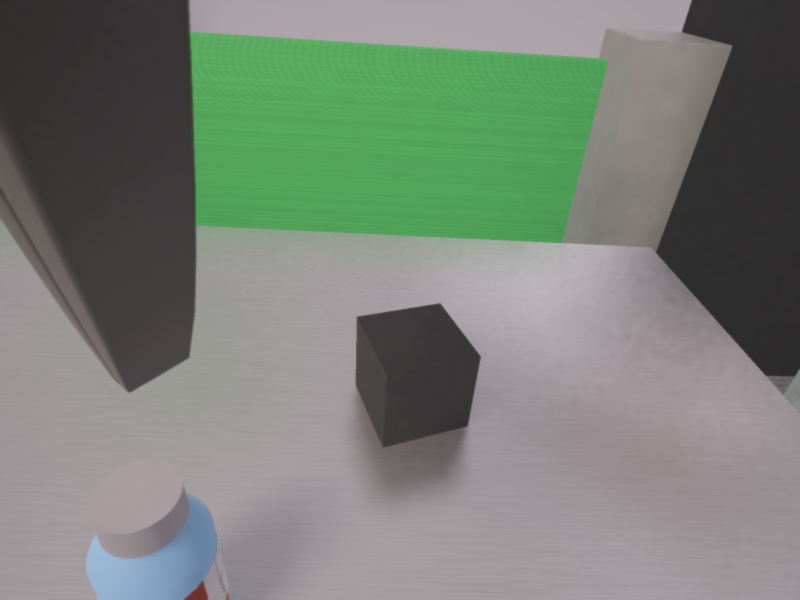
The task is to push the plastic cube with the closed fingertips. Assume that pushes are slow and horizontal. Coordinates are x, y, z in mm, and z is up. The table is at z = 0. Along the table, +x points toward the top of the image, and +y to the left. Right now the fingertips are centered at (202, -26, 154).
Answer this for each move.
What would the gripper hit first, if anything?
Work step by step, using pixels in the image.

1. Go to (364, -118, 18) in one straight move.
Path of the gripper's tip: (153, 372) to (444, 372)
Height above the table: 154 mm to 18 mm
After 169 mm, a finger hits the plastic cube at (405, 372).
Answer: The plastic cube
